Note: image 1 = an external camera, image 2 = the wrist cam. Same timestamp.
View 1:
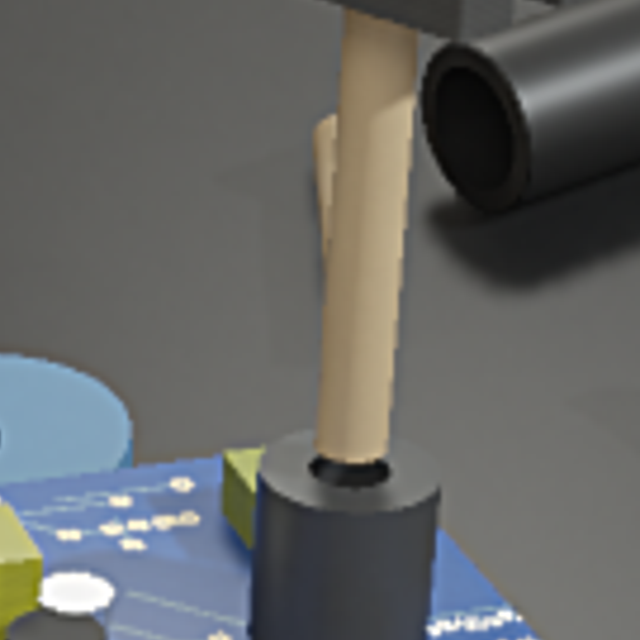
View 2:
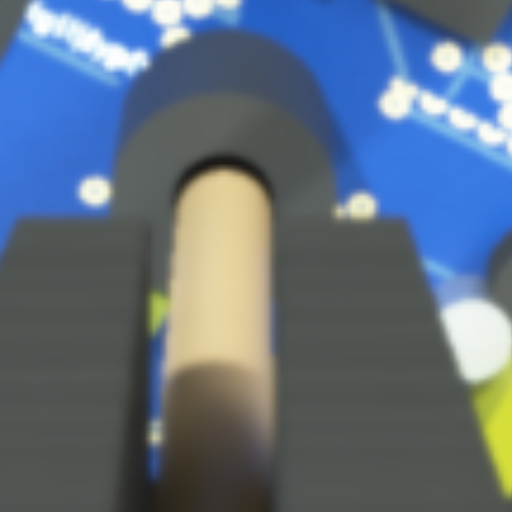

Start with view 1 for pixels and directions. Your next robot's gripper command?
It's lined up and straight, so slide it straight in.

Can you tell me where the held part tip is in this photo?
[350, 445]

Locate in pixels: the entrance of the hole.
[349, 469]

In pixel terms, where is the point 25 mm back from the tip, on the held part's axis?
[376, 98]

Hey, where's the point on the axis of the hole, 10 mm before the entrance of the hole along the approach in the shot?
[359, 333]

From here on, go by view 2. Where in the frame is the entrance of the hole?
[223, 203]

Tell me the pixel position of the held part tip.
[223, 215]

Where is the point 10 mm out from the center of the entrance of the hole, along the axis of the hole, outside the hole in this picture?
[221, 269]

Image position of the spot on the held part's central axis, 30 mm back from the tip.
[214, 455]

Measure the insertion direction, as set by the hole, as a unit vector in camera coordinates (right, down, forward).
[0.00, -0.21, 0.98]

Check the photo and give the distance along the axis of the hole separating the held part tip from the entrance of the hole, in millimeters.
1.7 mm

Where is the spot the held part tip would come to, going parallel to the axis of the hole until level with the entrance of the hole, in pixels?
[224, 204]

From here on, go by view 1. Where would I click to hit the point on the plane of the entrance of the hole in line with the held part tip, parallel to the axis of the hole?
[348, 469]

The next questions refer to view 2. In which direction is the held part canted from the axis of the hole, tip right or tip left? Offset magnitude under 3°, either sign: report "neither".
neither
